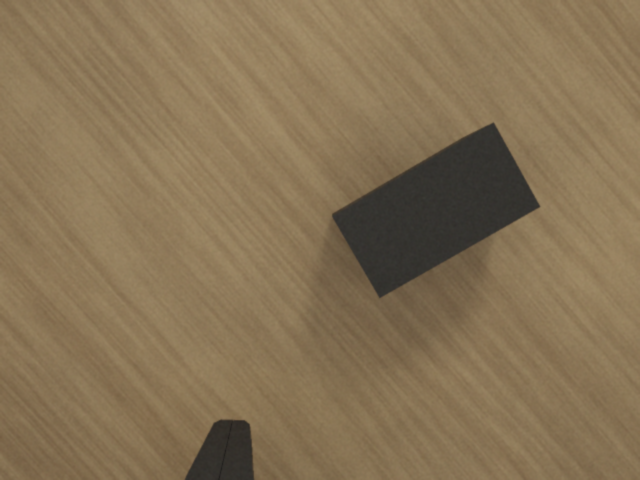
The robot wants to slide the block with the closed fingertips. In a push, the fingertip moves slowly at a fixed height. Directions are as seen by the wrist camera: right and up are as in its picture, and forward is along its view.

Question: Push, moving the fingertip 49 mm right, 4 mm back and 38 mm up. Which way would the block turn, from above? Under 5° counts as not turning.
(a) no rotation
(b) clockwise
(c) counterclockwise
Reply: a
